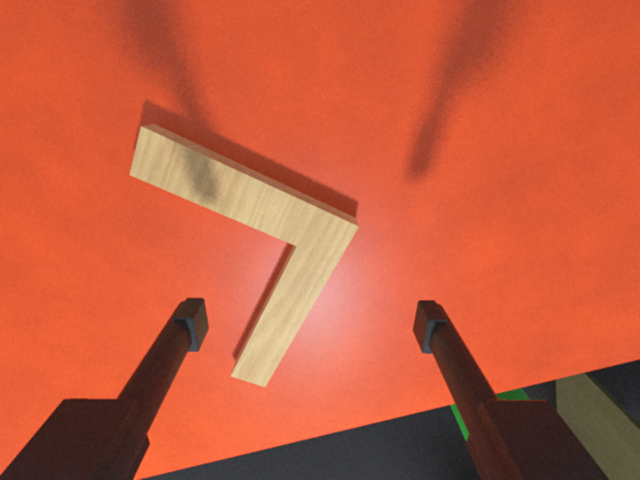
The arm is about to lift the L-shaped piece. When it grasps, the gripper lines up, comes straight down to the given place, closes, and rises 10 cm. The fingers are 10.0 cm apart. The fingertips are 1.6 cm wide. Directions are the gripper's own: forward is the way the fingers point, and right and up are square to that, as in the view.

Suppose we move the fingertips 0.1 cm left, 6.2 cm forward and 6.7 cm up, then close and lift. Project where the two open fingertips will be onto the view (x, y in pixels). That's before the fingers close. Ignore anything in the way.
(225, 150) and (399, 153)

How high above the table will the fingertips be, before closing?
0.9 cm

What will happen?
A finger hits the L-shaped piece on the way in.

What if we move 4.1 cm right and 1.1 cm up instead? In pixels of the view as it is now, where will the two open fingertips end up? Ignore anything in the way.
(292, 295) and (503, 298)

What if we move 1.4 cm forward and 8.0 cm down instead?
(231, 401) and (388, 402)
